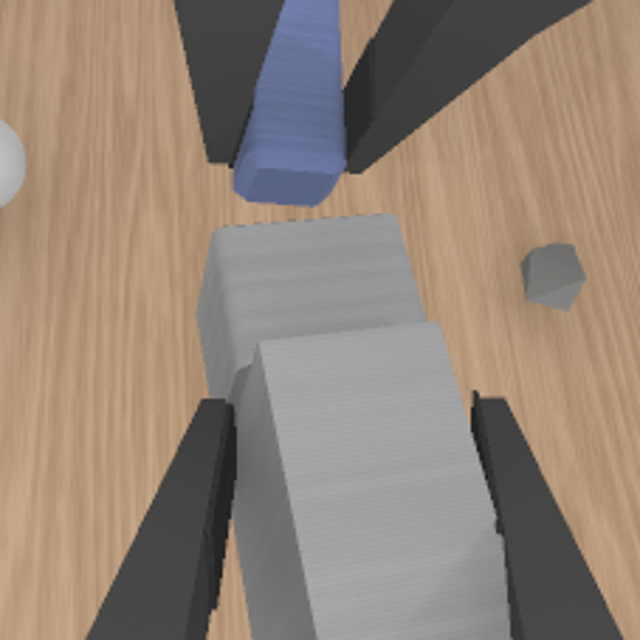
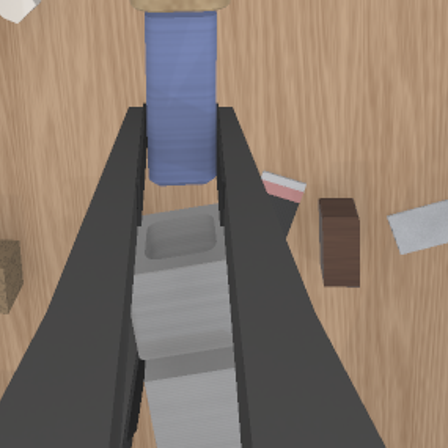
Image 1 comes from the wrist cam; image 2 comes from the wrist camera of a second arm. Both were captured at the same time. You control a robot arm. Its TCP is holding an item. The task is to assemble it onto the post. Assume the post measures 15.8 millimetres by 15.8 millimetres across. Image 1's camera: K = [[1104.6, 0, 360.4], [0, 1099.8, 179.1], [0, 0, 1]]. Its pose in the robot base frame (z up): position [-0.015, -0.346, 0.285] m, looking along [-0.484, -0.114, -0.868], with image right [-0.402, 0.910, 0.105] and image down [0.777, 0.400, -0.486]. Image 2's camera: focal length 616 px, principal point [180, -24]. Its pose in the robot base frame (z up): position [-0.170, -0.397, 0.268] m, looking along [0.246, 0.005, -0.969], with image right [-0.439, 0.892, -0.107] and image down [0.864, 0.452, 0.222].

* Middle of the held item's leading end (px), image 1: [292, 266]
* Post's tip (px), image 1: [288, 188]
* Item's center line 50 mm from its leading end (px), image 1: [371, 618]
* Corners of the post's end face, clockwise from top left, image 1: [258, 167], [334, 174], [316, 207], [244, 201]
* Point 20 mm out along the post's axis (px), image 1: [290, 308]
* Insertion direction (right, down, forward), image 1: [-0.04, -0.89, 0.46]
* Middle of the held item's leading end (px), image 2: [180, 235]
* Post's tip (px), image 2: [181, 171]
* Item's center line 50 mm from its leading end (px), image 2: [213, 419]
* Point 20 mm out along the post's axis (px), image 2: [181, 242]
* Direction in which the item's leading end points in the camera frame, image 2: [-0.17, -0.98, -0.12]
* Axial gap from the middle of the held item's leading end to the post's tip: 15 mm
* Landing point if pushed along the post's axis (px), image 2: [179, 180]
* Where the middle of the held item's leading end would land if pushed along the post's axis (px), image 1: [291, 176]

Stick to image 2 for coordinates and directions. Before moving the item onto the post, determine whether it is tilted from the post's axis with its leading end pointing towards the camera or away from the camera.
Away

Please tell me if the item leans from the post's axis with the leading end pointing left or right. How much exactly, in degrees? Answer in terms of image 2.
Left, 9°

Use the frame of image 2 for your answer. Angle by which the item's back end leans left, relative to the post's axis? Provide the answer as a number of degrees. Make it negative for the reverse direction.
-9

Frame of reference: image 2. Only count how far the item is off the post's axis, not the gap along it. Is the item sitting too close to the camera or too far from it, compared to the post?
Too close

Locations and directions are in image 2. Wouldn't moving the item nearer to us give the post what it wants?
No

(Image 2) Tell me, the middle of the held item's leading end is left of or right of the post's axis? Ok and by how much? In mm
0 mm

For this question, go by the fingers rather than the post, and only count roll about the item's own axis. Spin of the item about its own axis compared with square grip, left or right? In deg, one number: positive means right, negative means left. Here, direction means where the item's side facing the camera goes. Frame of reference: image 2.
+12

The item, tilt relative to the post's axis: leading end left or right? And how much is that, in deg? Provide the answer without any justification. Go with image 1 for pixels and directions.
Left, 10°

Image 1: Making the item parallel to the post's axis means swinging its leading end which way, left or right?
Right

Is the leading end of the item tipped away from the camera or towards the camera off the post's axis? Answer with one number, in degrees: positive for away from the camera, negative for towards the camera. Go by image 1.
+6

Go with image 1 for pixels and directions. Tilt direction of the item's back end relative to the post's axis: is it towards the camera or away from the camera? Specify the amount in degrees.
Towards, 6°

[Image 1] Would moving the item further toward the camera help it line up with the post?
No

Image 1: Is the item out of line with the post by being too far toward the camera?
Yes
